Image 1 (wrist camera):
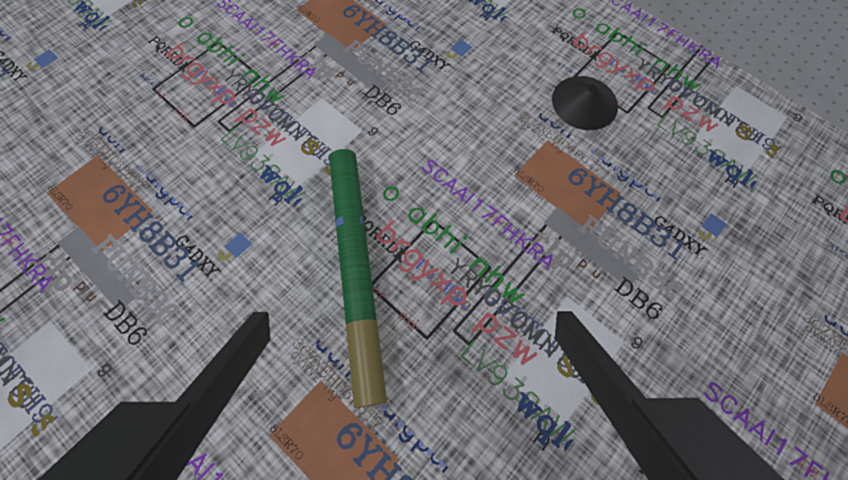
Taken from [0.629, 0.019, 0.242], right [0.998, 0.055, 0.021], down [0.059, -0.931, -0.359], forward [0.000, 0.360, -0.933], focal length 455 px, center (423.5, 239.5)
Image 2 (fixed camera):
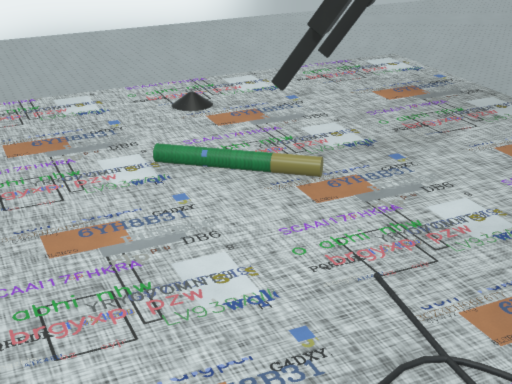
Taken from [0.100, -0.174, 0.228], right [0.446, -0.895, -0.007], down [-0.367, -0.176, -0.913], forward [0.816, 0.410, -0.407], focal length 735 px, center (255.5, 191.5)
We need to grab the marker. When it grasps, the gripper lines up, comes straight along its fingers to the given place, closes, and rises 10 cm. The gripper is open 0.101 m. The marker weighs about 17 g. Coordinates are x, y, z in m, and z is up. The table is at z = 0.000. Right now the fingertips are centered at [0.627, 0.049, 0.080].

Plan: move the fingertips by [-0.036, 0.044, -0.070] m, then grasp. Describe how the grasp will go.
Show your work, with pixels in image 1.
Open fingertips: [256, 263] and [445, 263]
Their height above the table: 0.010 m
Way in: clear.
The fingers overlap it by 0.011 m from their tips.
Width at the pads: 0.015 m
Once gripped, the pads press on it about 10° from head-on.
Weight: about 17 g
Center of mass: [355, 268]
The pads can hold that.
Answer: It's held firmly, and lifts cleanly.

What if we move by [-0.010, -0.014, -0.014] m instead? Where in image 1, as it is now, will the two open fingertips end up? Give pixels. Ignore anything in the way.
[246, 368] and [518, 367]

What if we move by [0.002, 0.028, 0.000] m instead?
[288, 251] and [555, 251]

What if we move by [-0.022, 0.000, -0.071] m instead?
[267, 348] and [470, 347]

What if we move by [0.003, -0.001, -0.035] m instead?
[301, 344] and [538, 343]

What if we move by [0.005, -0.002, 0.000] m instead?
[283, 331] and [568, 330]

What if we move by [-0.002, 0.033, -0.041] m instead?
[303, 269] and [520, 269]

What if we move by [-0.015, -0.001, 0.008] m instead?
[218, 320] and [517, 319]

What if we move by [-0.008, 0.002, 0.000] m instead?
[250, 318] and [532, 317]
